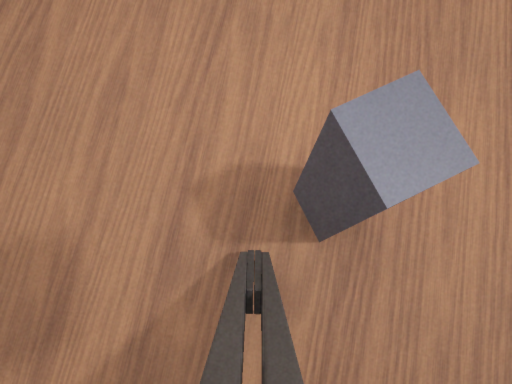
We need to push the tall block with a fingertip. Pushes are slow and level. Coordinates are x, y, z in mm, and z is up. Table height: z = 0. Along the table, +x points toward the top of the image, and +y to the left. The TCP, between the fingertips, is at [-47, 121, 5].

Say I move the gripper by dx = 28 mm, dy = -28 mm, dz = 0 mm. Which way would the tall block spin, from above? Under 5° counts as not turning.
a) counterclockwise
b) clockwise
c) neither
b
